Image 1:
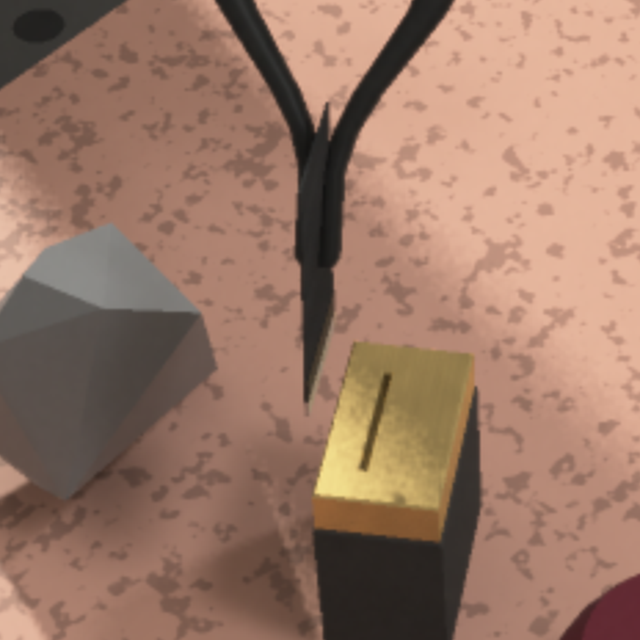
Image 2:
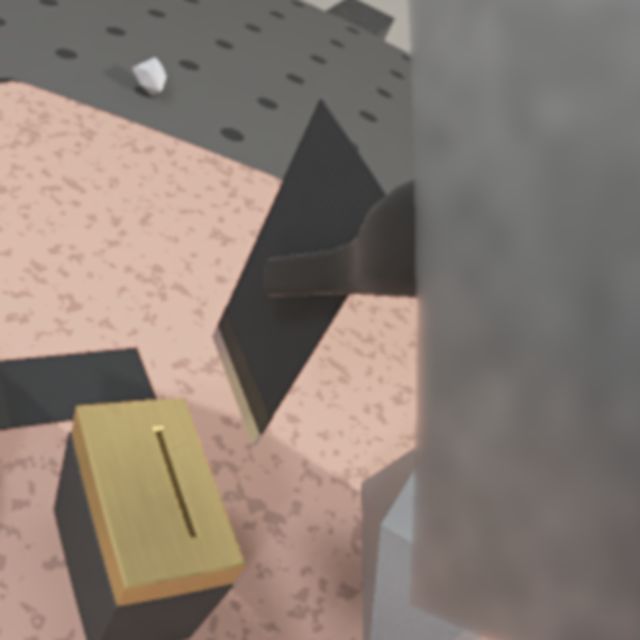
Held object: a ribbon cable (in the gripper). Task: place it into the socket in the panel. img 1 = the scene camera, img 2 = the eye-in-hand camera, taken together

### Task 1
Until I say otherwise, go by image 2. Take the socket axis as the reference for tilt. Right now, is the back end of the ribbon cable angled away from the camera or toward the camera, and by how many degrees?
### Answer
Toward the camera, 3 degrees
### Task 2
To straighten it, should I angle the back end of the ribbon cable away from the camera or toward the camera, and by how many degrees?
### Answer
Away from the camera, 3 degrees
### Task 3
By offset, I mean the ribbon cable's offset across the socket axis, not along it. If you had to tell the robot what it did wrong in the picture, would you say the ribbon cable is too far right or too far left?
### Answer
I'd say it's too far right.
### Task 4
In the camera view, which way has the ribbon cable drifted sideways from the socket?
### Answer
To the right
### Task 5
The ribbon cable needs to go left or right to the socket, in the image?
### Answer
Left
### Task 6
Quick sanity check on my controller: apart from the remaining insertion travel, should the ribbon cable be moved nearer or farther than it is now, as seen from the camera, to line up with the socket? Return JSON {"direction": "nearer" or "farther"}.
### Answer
{"direction": "nearer"}
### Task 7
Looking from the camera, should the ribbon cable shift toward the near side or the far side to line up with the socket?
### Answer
Near side
